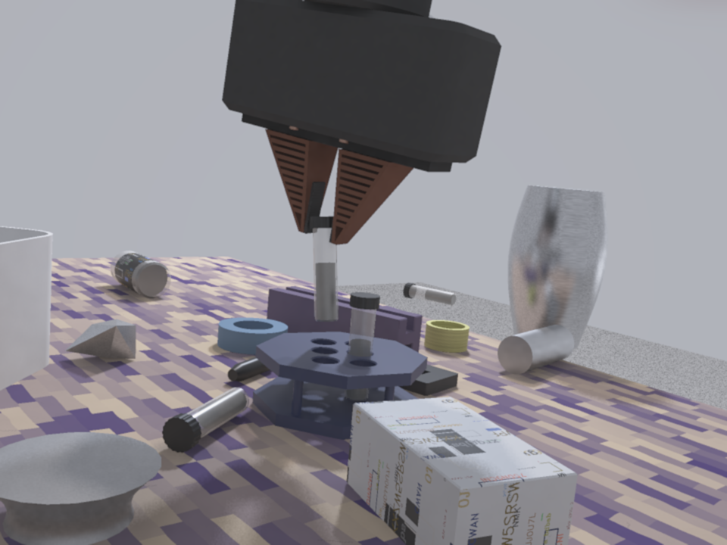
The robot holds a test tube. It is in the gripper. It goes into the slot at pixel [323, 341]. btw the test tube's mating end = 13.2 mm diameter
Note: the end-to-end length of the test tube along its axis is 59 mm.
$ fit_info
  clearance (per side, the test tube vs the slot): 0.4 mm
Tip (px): (326,320)
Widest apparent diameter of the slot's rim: 24 px
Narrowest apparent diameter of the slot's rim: 6 px
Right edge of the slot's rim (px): (335,342)
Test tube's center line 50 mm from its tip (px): (324,231)
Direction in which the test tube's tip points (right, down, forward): [0.02, 1.00, 0.07]
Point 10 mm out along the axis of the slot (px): (325,324)
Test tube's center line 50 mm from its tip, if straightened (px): (334,232)
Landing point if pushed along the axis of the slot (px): (324,345)

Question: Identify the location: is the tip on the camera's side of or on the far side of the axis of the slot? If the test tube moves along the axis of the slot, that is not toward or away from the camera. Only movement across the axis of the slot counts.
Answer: Camera's side
